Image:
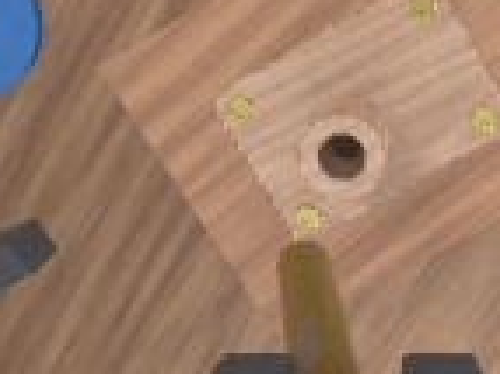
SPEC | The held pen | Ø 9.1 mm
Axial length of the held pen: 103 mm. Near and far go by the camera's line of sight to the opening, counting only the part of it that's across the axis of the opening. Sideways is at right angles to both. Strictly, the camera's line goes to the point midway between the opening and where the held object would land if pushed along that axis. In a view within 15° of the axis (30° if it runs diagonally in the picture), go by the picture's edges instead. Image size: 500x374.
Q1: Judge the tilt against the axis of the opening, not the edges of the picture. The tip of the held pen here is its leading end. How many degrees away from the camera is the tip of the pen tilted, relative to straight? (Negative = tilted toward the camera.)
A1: 5°
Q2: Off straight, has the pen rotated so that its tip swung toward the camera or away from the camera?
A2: Away from the camera
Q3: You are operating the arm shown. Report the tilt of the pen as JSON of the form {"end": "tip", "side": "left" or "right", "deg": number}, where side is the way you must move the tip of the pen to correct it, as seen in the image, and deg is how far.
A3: {"end": "tip", "side": "right", "deg": 9}
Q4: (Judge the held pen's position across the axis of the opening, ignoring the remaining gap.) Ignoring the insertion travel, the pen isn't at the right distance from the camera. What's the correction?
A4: Bring it closer to the camera.
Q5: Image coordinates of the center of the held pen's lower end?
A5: x=298, y=233
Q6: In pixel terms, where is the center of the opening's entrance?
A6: x=341, y=158
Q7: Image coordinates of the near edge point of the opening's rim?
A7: x=350, y=136
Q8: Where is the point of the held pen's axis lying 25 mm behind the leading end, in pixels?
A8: x=306, y=278
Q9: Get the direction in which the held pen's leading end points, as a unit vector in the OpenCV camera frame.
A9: [-0.18, -0.36, 0.92]
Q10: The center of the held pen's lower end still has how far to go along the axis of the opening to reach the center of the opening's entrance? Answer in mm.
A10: Hard to tell when looking along the axis: about 12 to 35 mm. A side view would help.
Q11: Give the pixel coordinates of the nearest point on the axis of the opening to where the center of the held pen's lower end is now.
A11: x=327, y=194
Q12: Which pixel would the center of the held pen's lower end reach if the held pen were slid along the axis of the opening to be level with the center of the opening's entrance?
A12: x=315, y=192
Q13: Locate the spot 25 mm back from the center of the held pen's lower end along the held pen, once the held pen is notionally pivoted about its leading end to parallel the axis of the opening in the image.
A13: x=278, y=280
